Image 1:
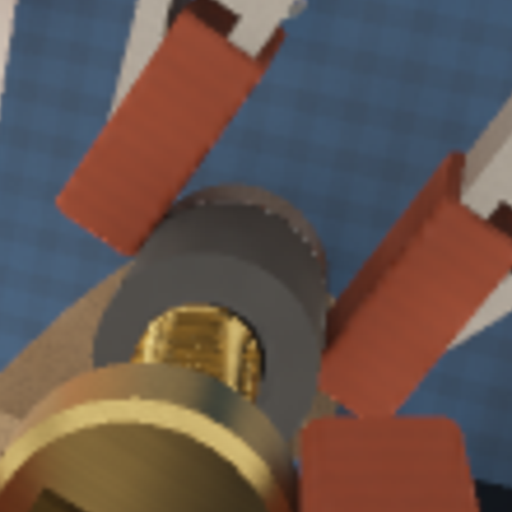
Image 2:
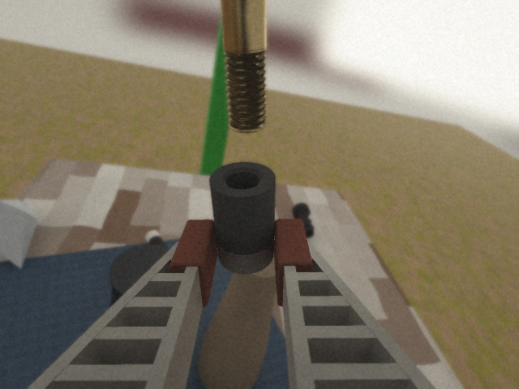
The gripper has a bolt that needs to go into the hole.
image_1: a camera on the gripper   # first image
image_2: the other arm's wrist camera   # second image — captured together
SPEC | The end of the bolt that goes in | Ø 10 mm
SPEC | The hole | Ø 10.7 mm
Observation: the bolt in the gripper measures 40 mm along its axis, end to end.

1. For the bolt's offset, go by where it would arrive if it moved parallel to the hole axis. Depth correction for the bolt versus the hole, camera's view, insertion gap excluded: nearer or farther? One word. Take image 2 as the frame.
farther
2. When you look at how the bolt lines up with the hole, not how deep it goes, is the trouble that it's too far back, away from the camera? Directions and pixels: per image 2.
No
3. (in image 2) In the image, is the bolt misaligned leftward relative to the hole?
No
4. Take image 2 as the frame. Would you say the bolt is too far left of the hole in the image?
No
